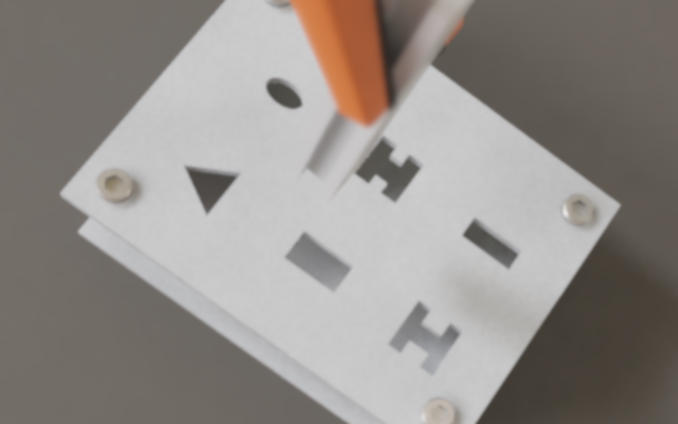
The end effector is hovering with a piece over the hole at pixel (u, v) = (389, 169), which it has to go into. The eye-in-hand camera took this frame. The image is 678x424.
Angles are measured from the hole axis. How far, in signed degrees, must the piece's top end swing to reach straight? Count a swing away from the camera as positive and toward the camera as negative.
-2°
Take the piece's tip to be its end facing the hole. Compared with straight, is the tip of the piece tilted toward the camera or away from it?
The tip is tilted 2° toward the camera.
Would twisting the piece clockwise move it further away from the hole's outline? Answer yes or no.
Yes
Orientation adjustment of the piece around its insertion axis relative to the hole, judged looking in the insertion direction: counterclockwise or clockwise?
counterclockwise
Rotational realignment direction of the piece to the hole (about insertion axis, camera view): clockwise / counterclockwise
counterclockwise
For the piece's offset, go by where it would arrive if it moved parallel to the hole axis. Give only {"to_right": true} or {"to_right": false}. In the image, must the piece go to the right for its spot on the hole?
{"to_right": true}
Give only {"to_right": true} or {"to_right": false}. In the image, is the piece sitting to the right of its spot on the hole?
{"to_right": false}
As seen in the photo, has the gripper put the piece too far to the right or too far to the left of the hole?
It has put it too far to the left.
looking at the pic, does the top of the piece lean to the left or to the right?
right
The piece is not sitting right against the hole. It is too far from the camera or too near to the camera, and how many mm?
Too near to the camera, by 10.8 mm.
